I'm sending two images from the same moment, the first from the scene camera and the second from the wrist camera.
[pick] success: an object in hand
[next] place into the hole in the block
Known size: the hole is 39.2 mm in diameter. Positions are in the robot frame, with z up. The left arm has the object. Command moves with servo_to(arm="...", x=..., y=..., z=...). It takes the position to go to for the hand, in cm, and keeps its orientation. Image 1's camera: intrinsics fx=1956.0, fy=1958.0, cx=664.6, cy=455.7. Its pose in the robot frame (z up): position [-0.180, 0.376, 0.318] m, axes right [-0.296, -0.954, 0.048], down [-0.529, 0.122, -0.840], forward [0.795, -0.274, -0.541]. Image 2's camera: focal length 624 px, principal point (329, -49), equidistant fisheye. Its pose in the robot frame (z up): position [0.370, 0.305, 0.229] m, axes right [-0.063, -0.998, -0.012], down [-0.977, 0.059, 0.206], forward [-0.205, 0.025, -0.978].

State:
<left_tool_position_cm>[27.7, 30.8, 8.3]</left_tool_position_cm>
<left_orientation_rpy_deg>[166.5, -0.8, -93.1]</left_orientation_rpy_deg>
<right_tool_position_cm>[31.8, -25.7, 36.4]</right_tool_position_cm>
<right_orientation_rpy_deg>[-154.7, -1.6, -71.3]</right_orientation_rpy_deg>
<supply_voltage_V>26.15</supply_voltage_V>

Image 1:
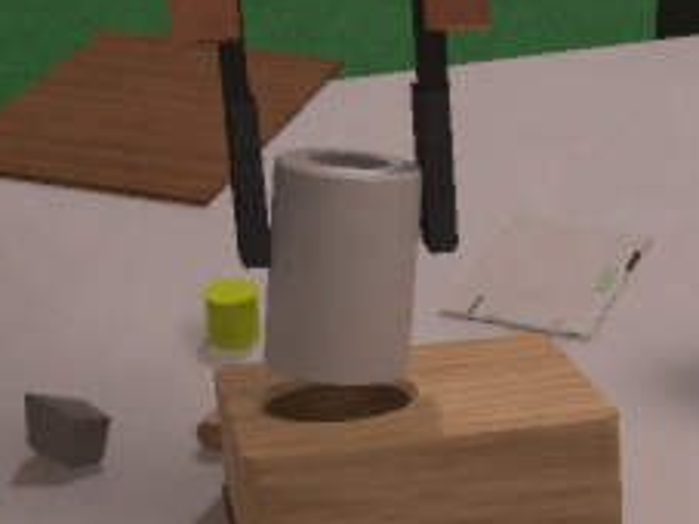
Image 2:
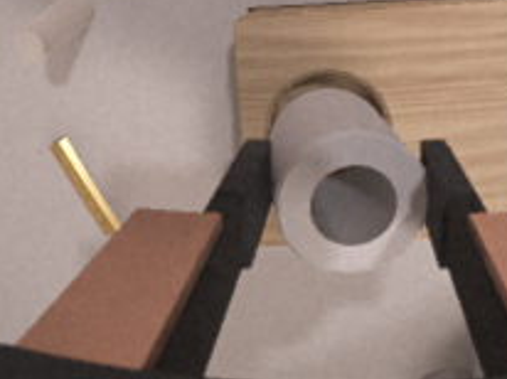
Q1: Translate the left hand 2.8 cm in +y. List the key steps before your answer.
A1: Now at [27.7, 30.8, 8.3]
Move by [0.0, 2.8, 0.0]
x: 27.7 + 0.0 = 27.7
y: 30.8 + 2.8 = 33.6
z: 8.3 + 0.0 = 8.3
So: servo_to(arm="left", x=27.7, y=33.6, z=8.3)

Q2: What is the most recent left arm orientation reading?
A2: [166.5, -0.8, -93.1]
